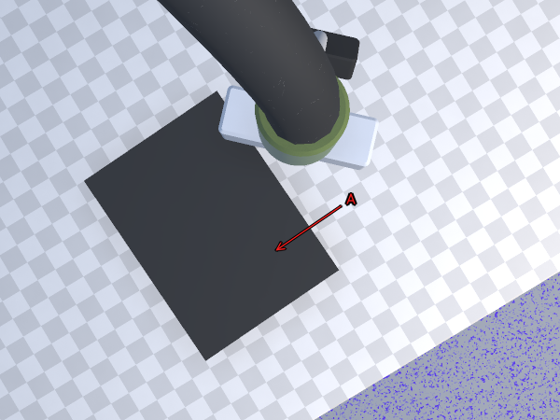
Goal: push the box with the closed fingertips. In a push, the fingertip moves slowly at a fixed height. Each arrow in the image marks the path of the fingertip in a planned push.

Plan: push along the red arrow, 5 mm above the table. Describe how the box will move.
It slides, and turns clockwise by about 20° (seen from above).
